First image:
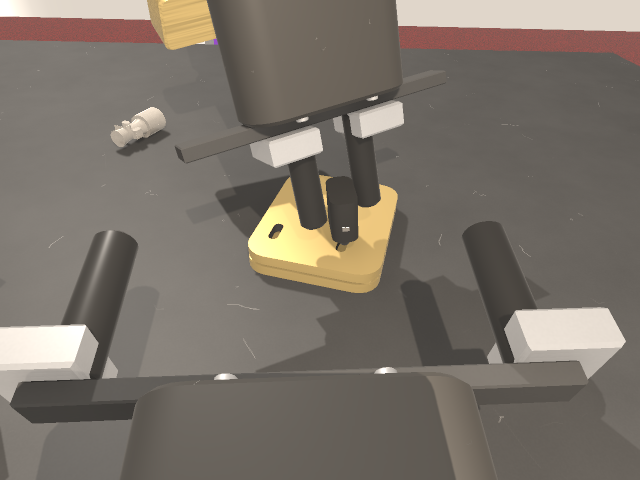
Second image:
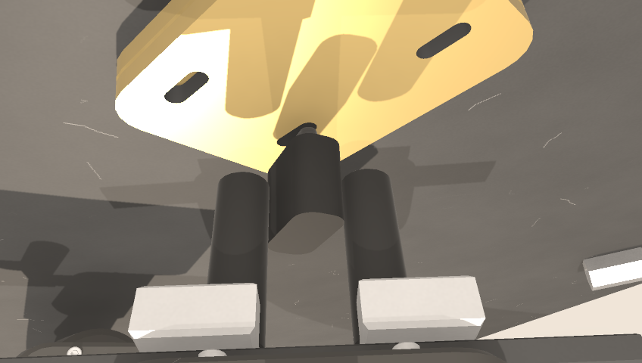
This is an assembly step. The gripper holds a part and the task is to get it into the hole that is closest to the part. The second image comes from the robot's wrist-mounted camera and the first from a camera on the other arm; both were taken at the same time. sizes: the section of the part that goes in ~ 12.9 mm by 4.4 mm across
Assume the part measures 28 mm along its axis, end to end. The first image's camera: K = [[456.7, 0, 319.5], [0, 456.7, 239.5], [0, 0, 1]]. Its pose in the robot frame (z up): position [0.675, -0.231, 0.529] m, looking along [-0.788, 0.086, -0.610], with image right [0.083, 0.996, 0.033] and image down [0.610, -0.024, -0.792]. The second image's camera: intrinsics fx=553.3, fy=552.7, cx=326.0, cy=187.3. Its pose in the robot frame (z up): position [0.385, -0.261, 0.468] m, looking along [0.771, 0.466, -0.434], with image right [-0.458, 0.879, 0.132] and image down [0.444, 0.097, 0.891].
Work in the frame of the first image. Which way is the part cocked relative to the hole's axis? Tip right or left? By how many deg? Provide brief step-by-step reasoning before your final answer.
Tip at x=343, y=237
20 mm back along its center line: x=341, y=204
If it were straight, that would be at x=346, y=204
The difference has a component of 4.4 px left
At about 2.12 px/mm, that's 4.4 / 2.12 = 2.1 mm
Its back end leans asin(2.1 / 20) = 6° that way, so its tip points right
Answer: Right, 6°
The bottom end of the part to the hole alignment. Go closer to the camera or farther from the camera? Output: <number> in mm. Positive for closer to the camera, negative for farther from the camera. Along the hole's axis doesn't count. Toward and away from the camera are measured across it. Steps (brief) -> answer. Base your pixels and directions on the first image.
The first image: tip at x=343, y=237, hole at x=342, y=243
The second image: tip at x=301, y=139, hole at x=296, y=134
Let g be the gap along the axis, d the offset away from the first image's camera, and s the offset to the right in the first image
s ≈ 0.3 mm
In the first image it looks 2.9 mm out along the axis: 0.79 g + 0.61 d = 2.9
In the second image it looks 1.4 mm out along the axis: 0.85 g - 0.41 d + 0.33 s = 1.4
Solving: g = 2.4 mm, d = 1.7 mm
Answer: 1.7
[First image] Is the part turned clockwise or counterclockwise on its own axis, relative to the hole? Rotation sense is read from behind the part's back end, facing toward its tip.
Counterclockwise
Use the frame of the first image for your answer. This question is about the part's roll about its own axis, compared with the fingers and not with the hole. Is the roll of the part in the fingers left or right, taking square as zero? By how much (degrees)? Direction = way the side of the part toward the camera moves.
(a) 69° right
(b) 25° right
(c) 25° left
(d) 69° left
c
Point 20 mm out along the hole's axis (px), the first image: x=345, y=210
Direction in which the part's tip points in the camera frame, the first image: [0.07, 0.79, 0.61]
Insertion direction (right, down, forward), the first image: [-0.03, 0.79, 0.61]
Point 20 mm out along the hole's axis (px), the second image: x=305, y=201
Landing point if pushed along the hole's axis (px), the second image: x=300, y=132
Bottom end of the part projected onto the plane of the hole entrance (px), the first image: x=343, y=241
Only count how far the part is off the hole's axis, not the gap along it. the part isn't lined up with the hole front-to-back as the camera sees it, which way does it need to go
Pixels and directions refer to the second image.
back, away from the camera
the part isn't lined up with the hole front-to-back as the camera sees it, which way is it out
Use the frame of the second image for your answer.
forward, toward the camera
